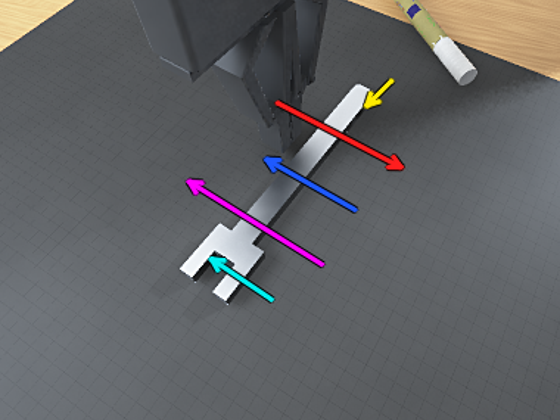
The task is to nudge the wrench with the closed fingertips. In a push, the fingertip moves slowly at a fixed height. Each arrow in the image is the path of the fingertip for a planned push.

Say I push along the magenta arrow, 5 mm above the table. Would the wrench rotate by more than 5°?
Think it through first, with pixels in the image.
The push goes from (322, 264) to (189, 181).
In the image, it goes mostly left.
The center of mass is at (288, 184).
The push's line passes below the center of mass.
Pushing left, below the center of mass, turns it clockwise.
Answer: Yes
